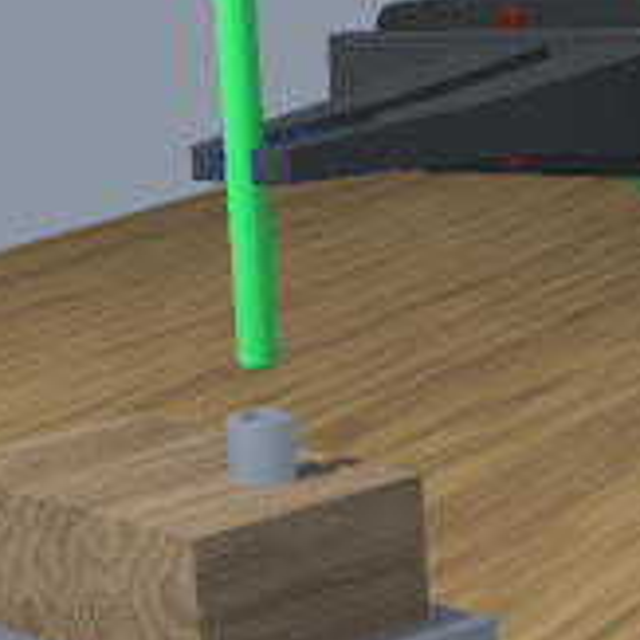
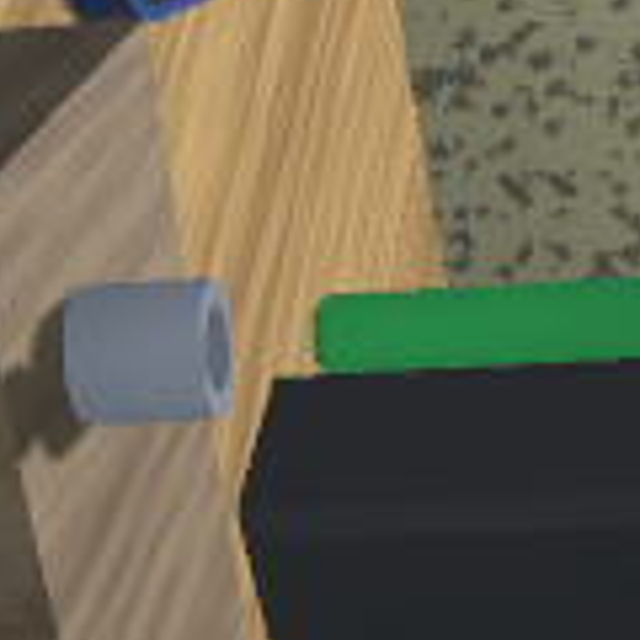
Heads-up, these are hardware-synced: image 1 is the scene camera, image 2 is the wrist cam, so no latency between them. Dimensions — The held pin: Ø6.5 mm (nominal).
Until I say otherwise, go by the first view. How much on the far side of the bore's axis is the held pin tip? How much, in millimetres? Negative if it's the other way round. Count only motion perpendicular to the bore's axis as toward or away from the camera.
-0.4

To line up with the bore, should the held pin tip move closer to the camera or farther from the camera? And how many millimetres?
0.4 mm farther

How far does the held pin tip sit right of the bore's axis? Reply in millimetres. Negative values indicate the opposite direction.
0.4
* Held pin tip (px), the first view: [258, 368]
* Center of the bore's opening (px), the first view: [259, 416]
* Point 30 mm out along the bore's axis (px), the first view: [247, 236]
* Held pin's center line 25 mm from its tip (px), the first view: [249, 217]
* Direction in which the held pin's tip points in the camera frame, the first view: [0.08, 0.95, 0.29]
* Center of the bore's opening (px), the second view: [217, 348]
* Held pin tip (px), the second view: [317, 336]
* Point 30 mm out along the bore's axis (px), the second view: [600, 328]
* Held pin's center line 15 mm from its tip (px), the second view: [509, 326]
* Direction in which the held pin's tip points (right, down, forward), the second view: [-1.00, 0.06, 0.00]
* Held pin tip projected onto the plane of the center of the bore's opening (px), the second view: [216, 341]
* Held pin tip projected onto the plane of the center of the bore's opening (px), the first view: [261, 416]
